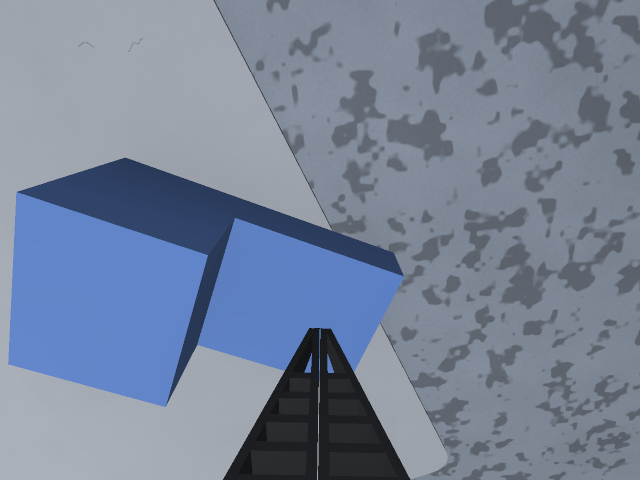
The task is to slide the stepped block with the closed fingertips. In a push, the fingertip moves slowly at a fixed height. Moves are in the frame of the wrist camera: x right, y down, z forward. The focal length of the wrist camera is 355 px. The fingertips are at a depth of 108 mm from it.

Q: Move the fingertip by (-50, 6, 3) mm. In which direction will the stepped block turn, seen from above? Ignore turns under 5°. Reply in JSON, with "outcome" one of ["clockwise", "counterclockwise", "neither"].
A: {"outcome": "clockwise"}

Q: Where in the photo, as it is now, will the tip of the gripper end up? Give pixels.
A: (159, 352)

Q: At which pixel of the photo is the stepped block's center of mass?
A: (203, 281)

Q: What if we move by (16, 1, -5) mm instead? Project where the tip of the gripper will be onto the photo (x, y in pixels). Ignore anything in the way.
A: (373, 346)

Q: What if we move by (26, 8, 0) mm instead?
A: (404, 363)

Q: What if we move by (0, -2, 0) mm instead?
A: (319, 330)

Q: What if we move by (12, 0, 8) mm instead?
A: (357, 329)

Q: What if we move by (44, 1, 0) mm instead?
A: (465, 340)
